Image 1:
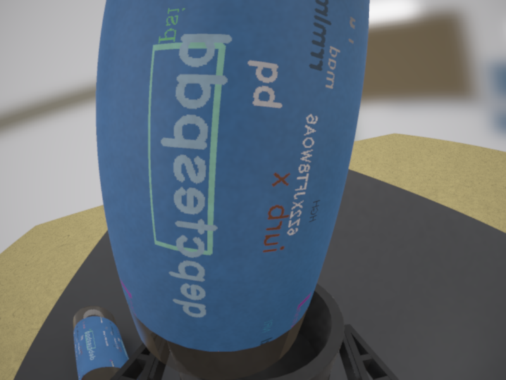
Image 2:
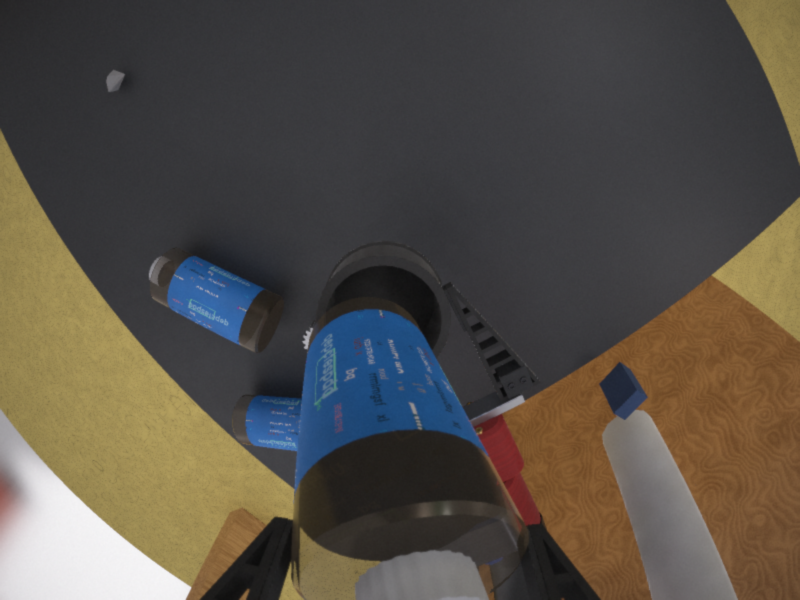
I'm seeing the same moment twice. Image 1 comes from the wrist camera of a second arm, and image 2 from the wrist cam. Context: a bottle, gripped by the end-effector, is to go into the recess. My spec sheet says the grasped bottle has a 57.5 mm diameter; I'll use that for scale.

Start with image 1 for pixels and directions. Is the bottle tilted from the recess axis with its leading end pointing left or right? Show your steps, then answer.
Leading end at x=217, y=308
50 mm back along its center line: x=222, y=168
If it were straight, that would be at x=205, y=163
The difference has a component of 18.2 px right
At about 3.9 px/mm, that's 18.2 / 3.9 = 4.7 mm
Its tail end leans asin(4.7 / 50) = 5° that way, so its leading end points left
Answer: Left

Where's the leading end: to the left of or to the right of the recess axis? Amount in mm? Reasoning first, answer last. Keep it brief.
Leading end at x=217, y=308, recess at x=254, y=314
Gap along the axis ≈ 8.7 mm
Pushed straight in, it lands at x=219, y=324
Its miss has a component of 35.8 px left
Scale that way ≈ 2.66 px/mm
Offset = 35.8 / 2.66 = 13.5 mm
Answer: Left, 13.5 mm

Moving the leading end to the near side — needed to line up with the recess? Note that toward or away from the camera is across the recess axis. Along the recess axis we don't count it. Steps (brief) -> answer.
Image 1: leading end at x=217, y=308, recess at x=254, y=314
Image 2: leading end at x=365, y=350, recess at x=383, y=323
Let g be the gap along the axis, d the offset away from image 1's camera, and s the offset to the right in image 1
s ≈ -13.5 mm
In image 1 it looks 2.0 mm out along the axis: 0.7 g + 0.71 d + 0.07 s = 2.0
In image 2 it looks 14.0 mm out along the axis: 0.35 g - 0.76 d - 0.55 s = 14.0
Solving: g = 8.8 mm, d = -4.6 mm
Answer: No

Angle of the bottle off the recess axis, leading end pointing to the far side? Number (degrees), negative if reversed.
6
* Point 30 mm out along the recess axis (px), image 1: x=254, y=248
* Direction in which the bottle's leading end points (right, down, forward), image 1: [-0.10, 0.93, 0.36]
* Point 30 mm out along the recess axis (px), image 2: x=382, y=347
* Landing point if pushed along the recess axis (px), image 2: x=366, y=343
